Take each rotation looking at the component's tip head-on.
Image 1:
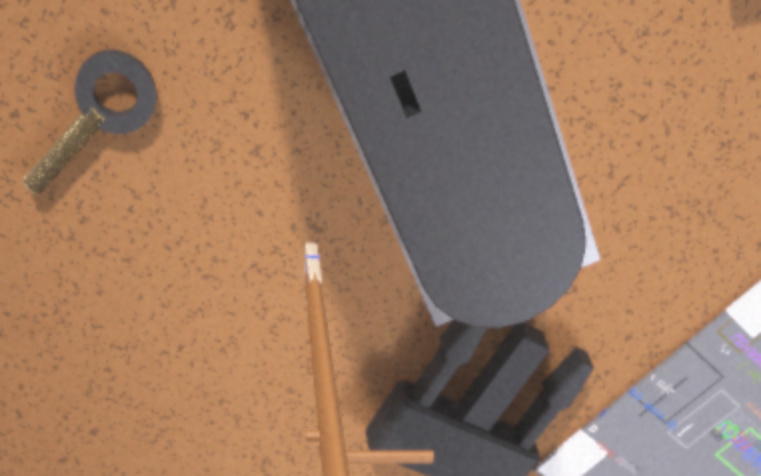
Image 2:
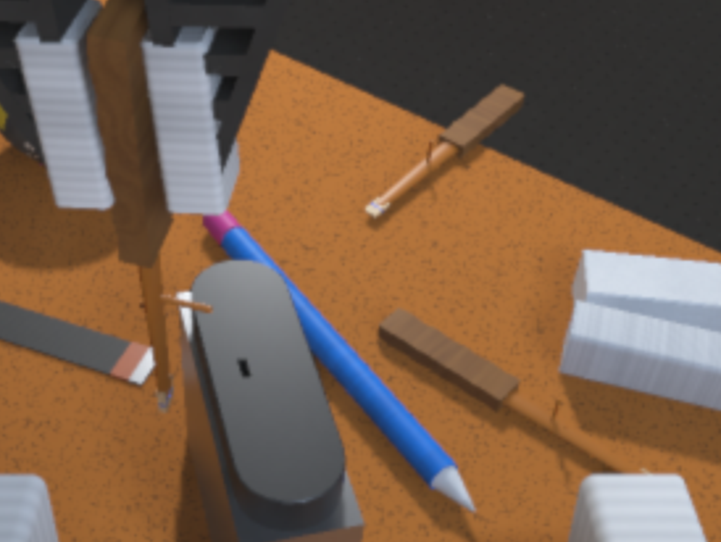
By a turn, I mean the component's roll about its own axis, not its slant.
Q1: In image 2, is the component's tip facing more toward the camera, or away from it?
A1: Away
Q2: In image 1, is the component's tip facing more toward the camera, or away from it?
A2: Away
